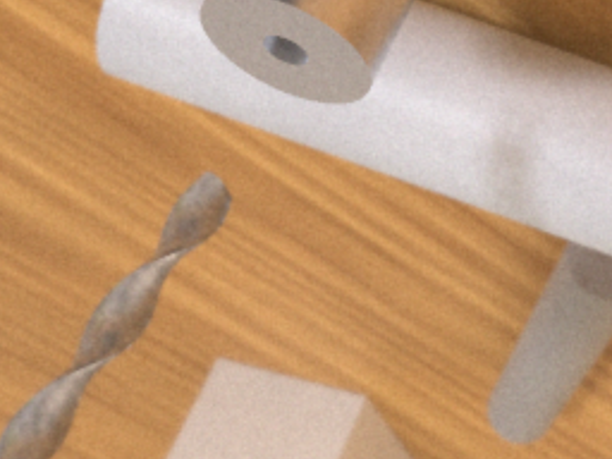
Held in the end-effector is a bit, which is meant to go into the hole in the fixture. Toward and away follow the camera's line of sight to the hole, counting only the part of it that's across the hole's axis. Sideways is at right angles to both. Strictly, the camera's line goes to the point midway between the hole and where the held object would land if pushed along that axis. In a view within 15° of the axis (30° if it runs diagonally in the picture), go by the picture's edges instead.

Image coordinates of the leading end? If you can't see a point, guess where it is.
(219, 186)
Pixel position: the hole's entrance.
(285, 50)
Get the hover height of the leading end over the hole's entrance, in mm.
14.7 mm
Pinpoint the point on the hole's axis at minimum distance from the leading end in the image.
(216, 174)
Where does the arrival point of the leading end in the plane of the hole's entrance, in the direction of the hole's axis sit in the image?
(286, 63)
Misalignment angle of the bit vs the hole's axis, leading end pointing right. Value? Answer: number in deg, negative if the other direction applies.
7.3
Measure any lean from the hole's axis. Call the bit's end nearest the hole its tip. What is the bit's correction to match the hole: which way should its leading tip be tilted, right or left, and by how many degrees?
Left, 7.3 degrees
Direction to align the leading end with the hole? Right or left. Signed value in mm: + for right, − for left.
-0.7
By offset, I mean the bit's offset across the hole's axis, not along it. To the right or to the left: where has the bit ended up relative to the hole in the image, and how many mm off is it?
To the right, 0.7 mm
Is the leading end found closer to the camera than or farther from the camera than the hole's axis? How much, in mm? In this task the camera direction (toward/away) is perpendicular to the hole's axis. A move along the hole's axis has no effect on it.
Farther, 2.6 mm
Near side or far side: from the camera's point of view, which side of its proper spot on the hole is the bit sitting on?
Far side
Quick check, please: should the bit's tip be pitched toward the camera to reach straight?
Yes
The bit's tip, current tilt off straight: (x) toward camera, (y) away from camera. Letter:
y
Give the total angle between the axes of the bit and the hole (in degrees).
7.6°
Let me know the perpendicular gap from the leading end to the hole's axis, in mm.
2.7 mm
